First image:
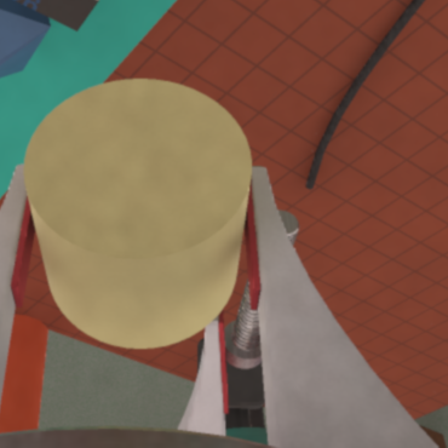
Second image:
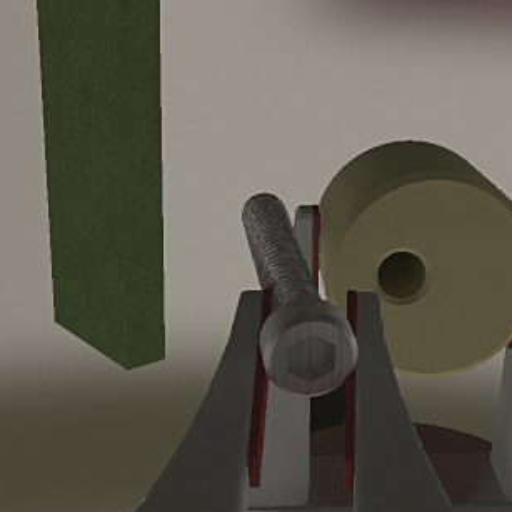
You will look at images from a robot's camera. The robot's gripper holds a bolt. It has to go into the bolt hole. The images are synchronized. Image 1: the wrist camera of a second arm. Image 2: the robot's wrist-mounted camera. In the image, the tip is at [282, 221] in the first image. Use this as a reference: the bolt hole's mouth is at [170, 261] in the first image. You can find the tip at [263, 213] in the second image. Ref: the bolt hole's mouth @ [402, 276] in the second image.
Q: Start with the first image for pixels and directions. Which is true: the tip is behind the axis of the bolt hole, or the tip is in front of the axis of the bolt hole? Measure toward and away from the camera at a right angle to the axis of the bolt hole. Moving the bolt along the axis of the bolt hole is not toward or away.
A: Behind

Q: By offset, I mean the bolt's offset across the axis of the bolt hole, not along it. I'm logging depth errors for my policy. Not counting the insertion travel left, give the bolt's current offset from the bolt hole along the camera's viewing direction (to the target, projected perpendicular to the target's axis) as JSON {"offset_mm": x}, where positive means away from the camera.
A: {"offset_mm": 16.2}

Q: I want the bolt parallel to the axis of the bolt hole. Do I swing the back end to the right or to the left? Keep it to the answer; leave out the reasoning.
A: Right

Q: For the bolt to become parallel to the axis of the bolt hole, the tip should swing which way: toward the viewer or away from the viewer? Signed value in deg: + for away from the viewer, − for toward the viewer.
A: -9

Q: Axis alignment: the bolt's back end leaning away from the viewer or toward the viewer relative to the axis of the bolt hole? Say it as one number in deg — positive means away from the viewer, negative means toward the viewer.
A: -9

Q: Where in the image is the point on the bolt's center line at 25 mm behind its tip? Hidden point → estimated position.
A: [261, 288]

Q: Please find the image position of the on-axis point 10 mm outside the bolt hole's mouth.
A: [169, 284]

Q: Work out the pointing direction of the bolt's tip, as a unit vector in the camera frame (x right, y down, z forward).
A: [0.10, -0.72, -0.69]

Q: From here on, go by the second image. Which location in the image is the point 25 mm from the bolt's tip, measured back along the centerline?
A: [282, 270]

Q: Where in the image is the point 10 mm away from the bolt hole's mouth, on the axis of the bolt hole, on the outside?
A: [410, 292]

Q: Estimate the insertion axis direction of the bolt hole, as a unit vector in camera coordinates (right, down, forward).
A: [-0.08, -0.28, 0.96]

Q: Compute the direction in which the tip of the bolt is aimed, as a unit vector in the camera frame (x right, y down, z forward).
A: [-0.18, -0.41, 0.90]

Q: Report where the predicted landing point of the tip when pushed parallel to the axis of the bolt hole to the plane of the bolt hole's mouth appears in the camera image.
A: [263, 208]

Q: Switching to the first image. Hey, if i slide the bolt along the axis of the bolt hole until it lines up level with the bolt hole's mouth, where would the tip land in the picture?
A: [284, 213]

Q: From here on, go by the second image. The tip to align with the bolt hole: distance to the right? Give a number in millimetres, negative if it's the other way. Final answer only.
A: +20.3

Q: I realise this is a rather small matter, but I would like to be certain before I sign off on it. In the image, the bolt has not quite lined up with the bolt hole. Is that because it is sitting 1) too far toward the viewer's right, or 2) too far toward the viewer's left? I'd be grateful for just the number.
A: 2

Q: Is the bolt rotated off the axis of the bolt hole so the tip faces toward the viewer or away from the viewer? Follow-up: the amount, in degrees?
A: Toward, 9°
